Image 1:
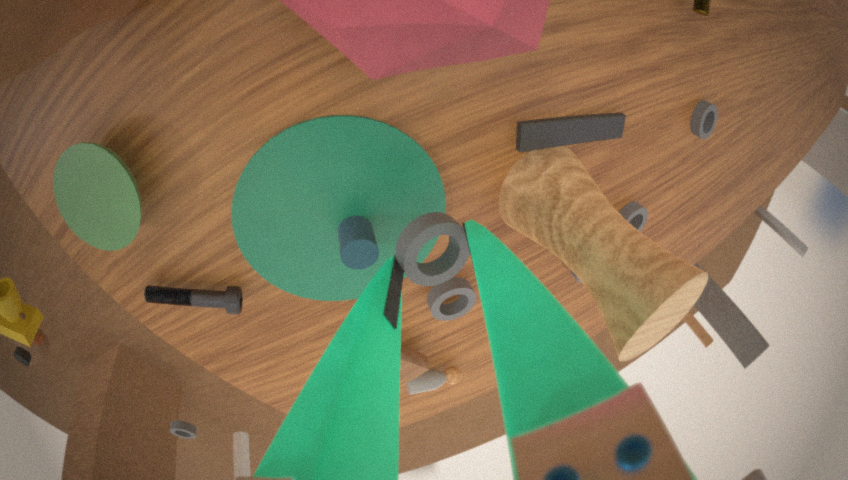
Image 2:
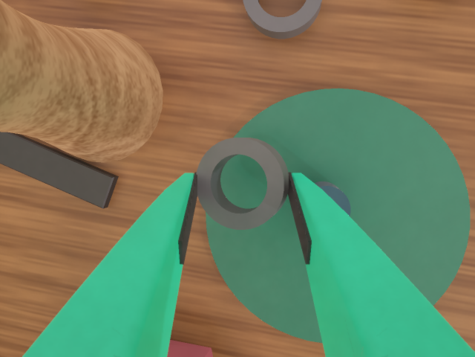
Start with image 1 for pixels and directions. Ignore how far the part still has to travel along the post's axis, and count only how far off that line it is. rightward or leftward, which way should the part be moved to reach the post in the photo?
leftward
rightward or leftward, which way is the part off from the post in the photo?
rightward
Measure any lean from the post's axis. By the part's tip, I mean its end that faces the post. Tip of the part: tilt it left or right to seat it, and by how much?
Right by 9°
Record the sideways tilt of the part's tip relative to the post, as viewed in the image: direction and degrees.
Left, 9°
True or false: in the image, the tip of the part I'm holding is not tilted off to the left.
False
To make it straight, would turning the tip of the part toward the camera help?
Yes
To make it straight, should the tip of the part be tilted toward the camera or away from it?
The tip should be tilted 4° toward the camera.
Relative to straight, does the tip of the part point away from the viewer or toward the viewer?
away
